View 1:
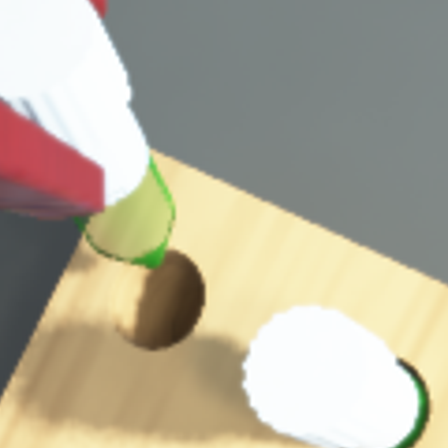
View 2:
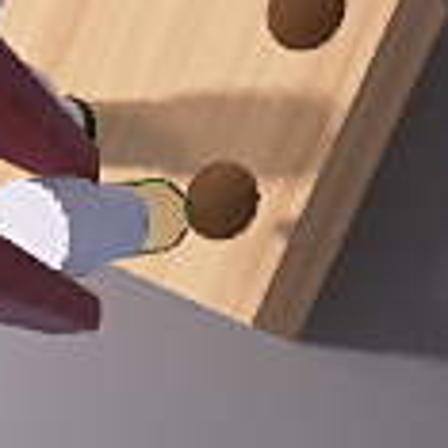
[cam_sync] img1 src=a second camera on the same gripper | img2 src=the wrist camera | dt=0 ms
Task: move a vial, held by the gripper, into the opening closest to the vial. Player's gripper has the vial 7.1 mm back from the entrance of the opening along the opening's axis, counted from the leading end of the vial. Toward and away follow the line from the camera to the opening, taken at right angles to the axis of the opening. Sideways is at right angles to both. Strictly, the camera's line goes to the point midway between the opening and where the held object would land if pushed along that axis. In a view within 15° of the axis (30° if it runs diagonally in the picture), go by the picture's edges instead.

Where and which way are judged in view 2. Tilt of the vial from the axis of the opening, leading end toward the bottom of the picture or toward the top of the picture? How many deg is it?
up, 16 degrees
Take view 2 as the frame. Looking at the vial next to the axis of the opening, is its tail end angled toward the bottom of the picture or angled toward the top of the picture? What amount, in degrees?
down, 16 degrees
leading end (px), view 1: x=152, y=258
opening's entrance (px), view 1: x=156, y=298
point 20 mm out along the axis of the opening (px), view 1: x=79, y=257
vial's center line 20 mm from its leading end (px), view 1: x=98, y=163
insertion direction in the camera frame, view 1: [0.38, 0.12, 0.92]
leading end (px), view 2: x=188, y=211
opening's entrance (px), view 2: x=221, y=201
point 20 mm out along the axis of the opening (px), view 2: x=169, y=169
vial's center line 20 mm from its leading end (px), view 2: x=116, y=221
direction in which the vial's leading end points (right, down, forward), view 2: [0.48, -0.26, 0.84]
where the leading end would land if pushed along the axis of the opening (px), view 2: x=206, y=221
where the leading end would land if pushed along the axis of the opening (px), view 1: x=177, y=273
